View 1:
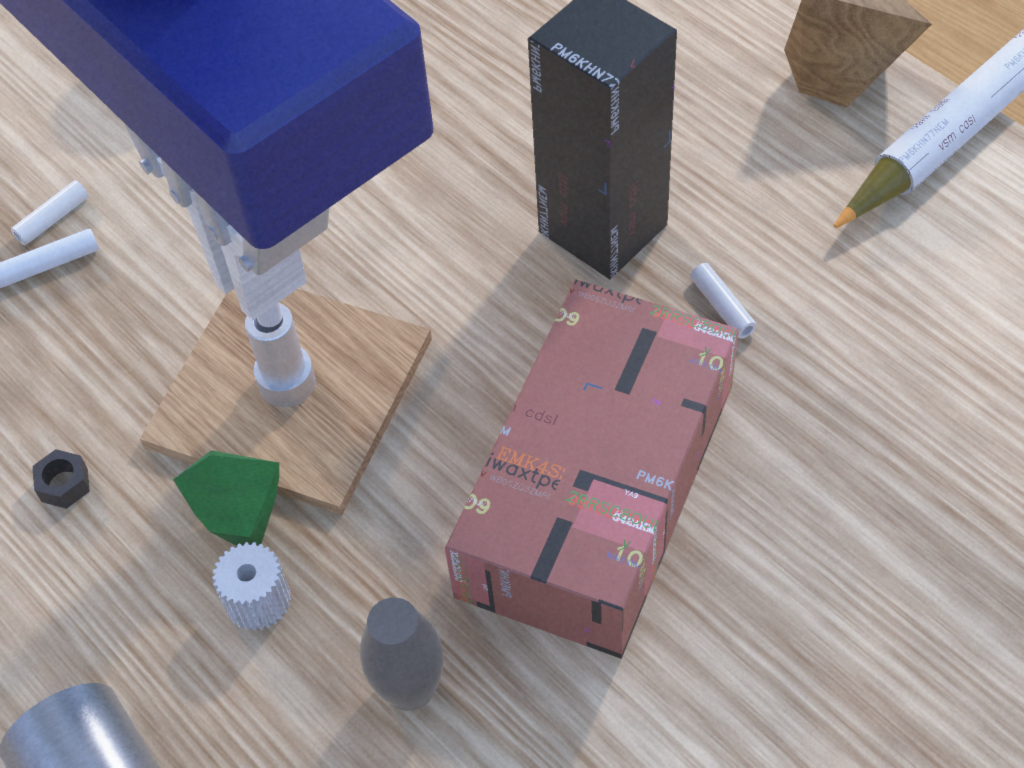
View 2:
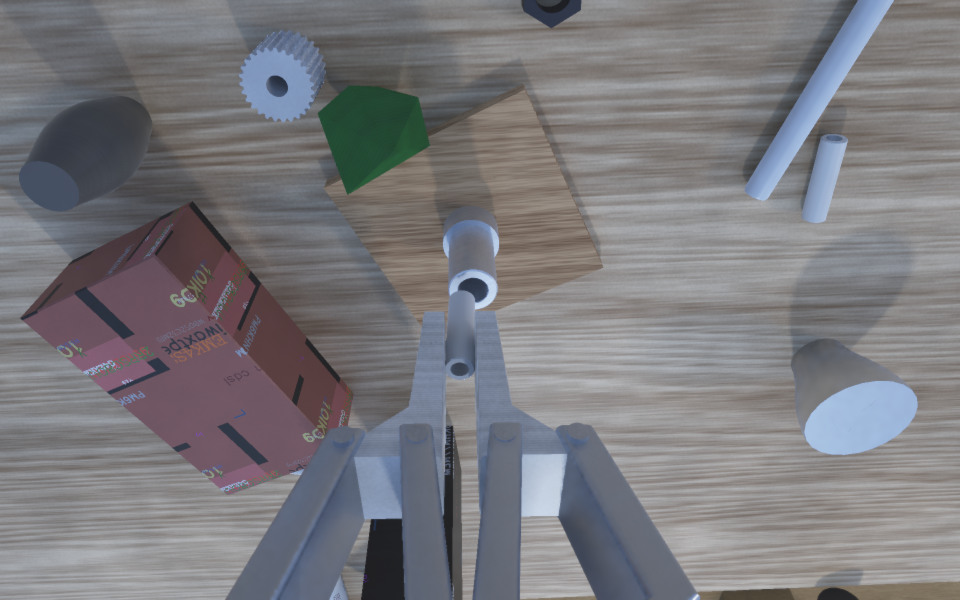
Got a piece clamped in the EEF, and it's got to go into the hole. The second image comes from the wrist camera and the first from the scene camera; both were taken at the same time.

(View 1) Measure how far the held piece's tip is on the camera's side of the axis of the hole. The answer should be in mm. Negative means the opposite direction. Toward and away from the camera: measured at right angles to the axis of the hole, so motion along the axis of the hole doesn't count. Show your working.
View 1: tip at [269, 316], hole at [268, 320]
View 2: tip at [461, 301], hole at [472, 290]
Let g be the gap along the axis, d the offset away from view 1's camera, and s the offset to the right in view 1
s ≈ 0.8 mm
In view 1 it looks 1.0 mm out along the axis: 0.6 g + 0.8 d = 1.0
In view 2 it looks -3.4 mm across the axis (right is positive): 0.9 d - 0.43 s = -3.4
Solving: g = 6.2 mm, d = -3.4 mm
So: +3.4
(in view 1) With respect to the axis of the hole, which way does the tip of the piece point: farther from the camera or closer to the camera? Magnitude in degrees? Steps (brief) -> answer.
If it were straight, the piece would be seen about 37° from end-on
It's seen about 35° from end-on
Its tail end leans 37 - 35 = 2° closer to the camera, so its tip points farther from the camera
So: Farther, 2°
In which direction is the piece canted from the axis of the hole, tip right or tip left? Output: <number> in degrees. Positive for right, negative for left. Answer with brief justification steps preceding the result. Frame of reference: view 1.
Tip at [269, 316]
10 mm back along its center line: [264, 298]
If it were straight, that would be at [264, 298]
The difference has a component of 0.4 px right
At about 3.27 px/mm, that's 0.4 / 3.27 = 0.1 mm
Its tail end leans asin(0.1 / 10) = 1° that way, so its tip points left
So: -1
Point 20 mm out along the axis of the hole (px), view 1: [256, 283]
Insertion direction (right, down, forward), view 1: [0.05, 0.54, 0.84]
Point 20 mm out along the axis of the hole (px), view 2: [474, 332]
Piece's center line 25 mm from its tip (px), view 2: [460, 357]
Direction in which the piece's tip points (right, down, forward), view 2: [0.00, -0.60, 0.80]
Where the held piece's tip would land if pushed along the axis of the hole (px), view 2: [461, 289]
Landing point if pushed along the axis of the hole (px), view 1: [273, 327]
